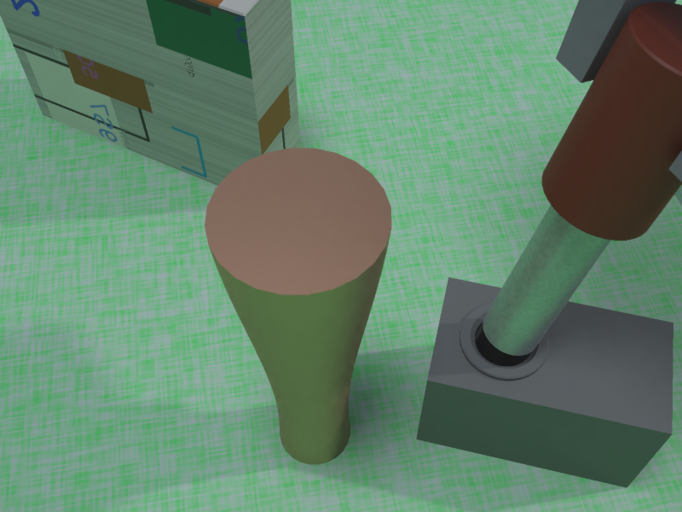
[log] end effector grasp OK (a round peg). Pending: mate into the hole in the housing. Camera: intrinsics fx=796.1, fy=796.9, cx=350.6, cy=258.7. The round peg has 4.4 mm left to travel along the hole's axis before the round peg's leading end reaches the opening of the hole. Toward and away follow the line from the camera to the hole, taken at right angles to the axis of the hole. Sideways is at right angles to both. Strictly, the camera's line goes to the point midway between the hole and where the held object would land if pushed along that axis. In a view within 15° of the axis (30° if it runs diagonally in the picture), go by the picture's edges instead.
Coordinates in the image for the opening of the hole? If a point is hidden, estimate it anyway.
(504, 338)
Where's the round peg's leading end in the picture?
(509, 332)
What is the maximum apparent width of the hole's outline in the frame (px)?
60
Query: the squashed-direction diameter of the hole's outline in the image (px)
50
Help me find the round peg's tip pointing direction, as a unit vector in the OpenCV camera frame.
[-0.22, 0.63, 0.74]
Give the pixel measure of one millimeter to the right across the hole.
3.4
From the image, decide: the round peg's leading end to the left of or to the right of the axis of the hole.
Right
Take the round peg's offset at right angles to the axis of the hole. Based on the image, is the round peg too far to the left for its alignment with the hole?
No
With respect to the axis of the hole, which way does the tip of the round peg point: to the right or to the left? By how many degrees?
9° left
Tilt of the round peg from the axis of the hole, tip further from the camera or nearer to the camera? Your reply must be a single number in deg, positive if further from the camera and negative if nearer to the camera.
-9
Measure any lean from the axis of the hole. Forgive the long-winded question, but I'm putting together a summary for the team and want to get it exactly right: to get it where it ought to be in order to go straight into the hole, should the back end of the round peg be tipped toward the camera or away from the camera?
Toward
